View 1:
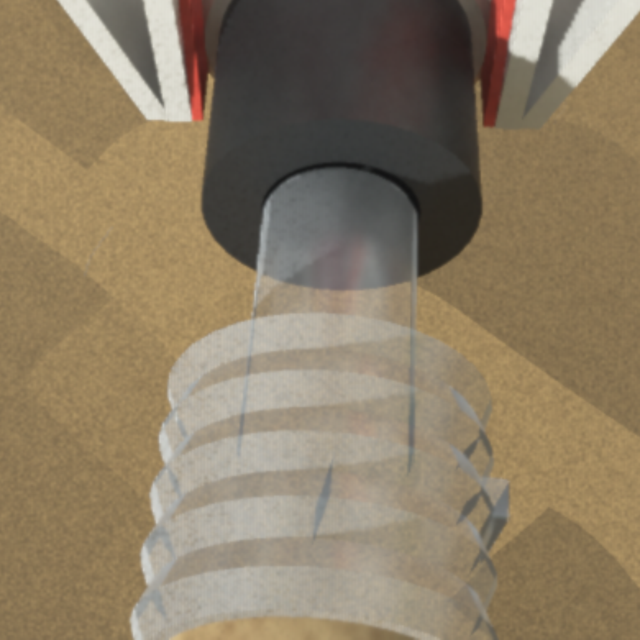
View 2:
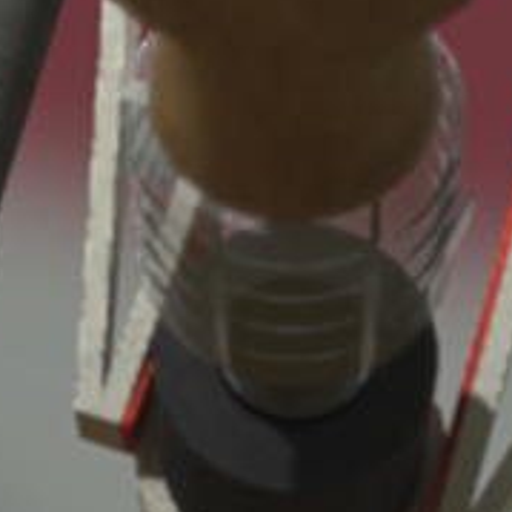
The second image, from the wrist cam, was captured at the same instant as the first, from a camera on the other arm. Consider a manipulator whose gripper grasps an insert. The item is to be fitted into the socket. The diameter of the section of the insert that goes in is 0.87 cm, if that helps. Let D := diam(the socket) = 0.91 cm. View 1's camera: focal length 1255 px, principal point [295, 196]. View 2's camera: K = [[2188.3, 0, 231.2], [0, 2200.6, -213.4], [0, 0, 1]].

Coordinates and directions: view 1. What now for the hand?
It's lined up and straight, so guide it straight in.
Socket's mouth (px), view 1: [340, 212]
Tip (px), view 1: [340, 215]
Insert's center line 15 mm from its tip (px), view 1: [325, 452]
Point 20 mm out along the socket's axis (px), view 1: [332, 548]
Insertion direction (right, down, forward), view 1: [0.04, -0.79, 0.62]
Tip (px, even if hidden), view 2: [295, 346]
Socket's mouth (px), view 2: [295, 350]
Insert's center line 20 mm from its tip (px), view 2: [294, 157]
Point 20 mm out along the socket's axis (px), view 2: [303, 173]
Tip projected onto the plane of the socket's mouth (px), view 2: [295, 348]
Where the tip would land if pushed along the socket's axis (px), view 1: [340, 211]
